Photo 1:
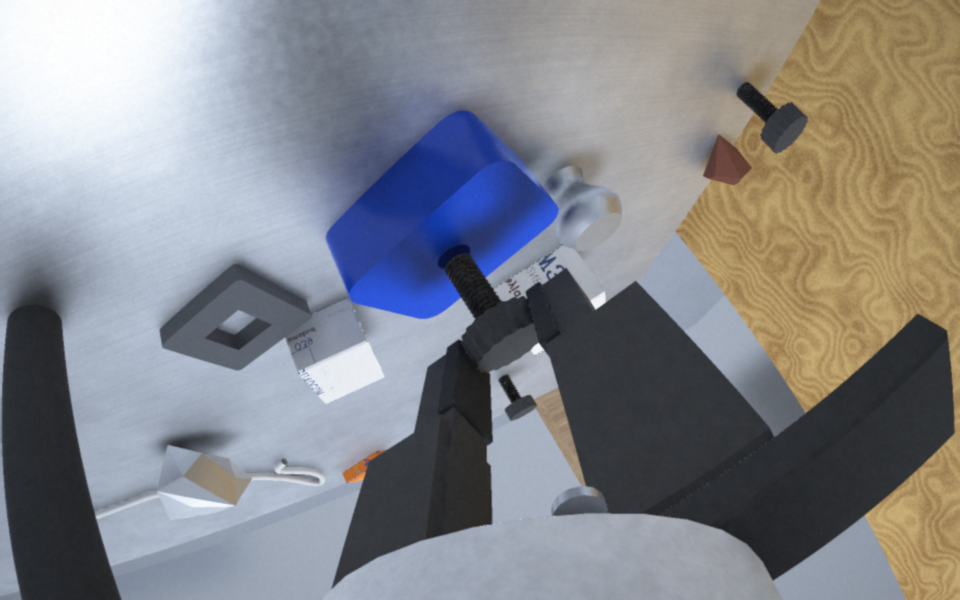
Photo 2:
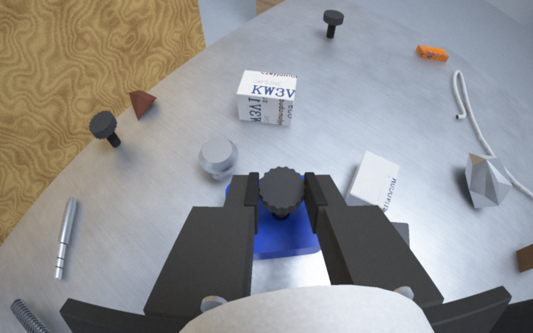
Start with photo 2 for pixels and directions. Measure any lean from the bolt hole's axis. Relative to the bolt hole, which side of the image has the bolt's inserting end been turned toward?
Right
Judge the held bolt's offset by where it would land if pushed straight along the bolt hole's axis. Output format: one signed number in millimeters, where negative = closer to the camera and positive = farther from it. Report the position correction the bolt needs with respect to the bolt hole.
-1.0
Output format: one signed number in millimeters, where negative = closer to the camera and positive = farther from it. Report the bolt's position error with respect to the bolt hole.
1.0
